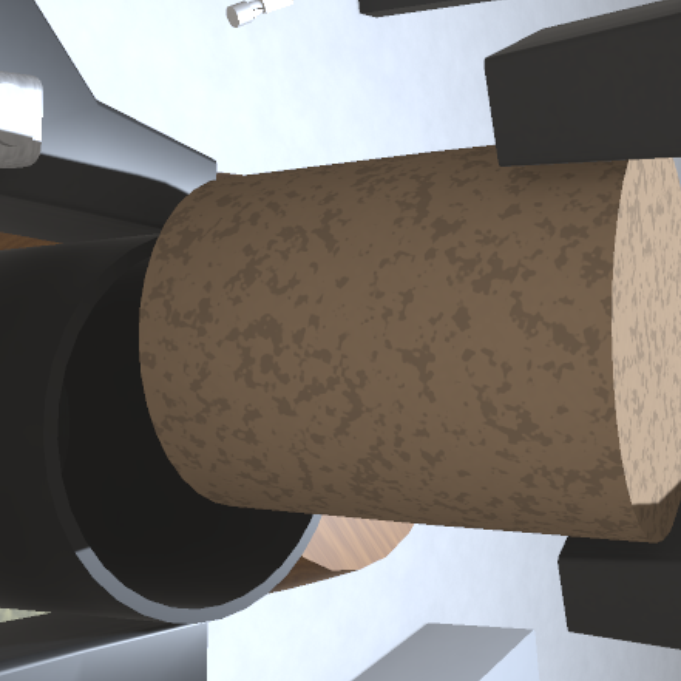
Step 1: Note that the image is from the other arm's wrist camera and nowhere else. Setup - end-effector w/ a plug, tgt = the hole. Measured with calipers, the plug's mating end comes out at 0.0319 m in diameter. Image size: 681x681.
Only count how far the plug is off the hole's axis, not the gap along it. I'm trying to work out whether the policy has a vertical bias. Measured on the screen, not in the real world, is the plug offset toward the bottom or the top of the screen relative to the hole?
Top

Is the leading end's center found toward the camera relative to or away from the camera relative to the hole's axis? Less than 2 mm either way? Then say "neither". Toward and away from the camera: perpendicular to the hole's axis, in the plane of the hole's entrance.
neither

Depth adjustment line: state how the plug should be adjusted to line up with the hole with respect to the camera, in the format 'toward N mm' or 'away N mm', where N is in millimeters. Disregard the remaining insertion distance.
toward 0.9 mm

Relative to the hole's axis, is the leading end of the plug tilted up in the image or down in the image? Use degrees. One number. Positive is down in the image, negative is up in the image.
-1

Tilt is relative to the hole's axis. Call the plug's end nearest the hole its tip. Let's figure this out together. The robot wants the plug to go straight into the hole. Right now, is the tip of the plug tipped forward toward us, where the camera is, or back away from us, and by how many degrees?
Forward toward us, 11 degrees.

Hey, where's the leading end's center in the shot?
(245, 342)

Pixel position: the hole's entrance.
(214, 425)

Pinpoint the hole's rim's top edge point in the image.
(210, 245)

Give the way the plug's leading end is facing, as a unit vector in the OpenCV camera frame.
[-0.97, 0.01, 0.23]

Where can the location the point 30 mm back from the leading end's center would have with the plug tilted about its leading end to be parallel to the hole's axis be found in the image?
(536, 327)

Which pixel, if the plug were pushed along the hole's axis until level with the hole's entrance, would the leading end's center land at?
(220, 343)
